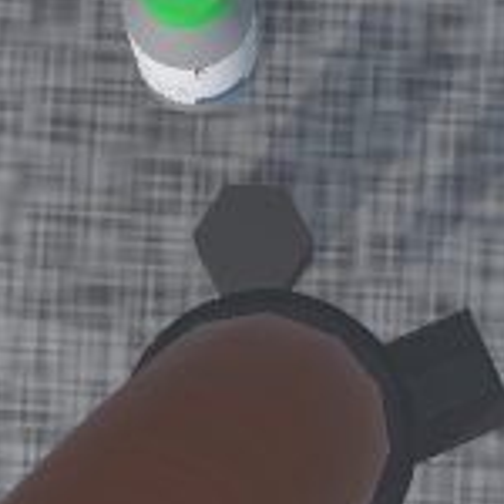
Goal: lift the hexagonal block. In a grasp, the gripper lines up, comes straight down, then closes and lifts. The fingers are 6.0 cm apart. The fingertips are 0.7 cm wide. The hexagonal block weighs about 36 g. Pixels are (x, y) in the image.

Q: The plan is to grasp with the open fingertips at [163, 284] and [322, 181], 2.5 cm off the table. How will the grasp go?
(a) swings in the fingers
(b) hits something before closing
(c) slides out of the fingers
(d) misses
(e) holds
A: e
